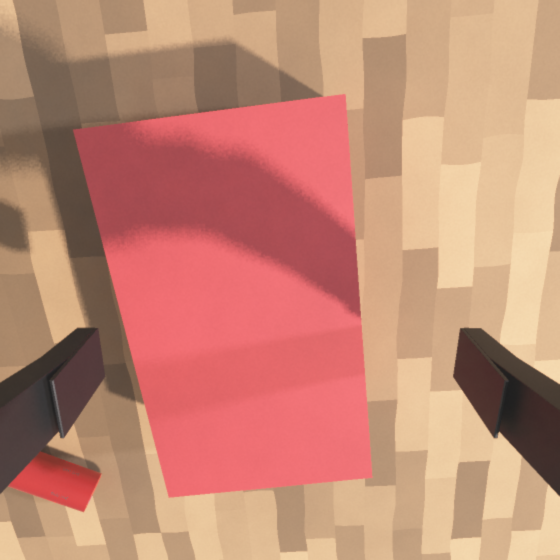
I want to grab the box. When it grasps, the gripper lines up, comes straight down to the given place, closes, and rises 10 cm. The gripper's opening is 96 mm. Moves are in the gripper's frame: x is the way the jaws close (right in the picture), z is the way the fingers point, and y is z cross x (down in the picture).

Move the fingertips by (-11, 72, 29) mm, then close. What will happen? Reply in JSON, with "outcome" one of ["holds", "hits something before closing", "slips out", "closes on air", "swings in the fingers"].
{"outcome": "closes on air"}

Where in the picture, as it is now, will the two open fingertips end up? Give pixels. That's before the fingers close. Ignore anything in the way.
(124, 484) and (374, 484)

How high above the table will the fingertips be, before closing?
24 mm

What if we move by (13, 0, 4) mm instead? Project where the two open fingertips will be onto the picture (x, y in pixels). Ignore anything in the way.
(154, 345) and (498, 346)

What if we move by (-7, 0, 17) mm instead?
(98, 326) and (413, 326)

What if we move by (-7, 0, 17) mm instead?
(101, 325) and (414, 325)

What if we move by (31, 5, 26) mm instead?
(228, 328) and (521, 328)

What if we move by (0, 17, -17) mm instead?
(86, 445) and (471, 446)

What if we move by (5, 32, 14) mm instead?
(145, 419) and (443, 419)
